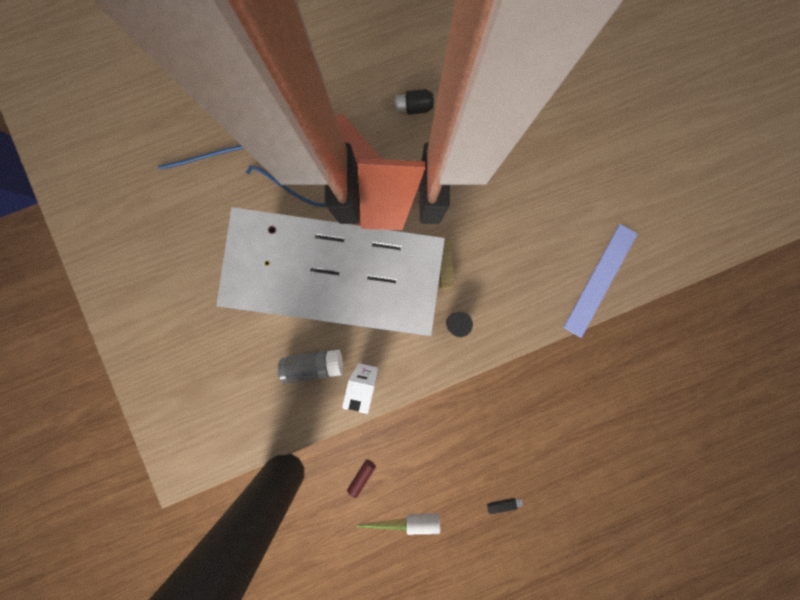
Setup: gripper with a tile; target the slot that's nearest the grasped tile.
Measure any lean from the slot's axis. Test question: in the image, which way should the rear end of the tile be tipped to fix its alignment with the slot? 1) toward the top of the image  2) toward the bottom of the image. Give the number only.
2
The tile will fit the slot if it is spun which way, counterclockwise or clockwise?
clockwise
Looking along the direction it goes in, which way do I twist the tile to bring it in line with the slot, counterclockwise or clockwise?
Twist it 8° clockwise.
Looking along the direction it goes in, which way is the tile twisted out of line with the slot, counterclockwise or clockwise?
It's twisted 8° counterclockwise out of line.
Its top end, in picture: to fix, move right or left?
left
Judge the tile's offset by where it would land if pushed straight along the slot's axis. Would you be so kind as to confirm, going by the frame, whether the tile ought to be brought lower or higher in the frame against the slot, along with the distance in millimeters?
Higher, 4 mm
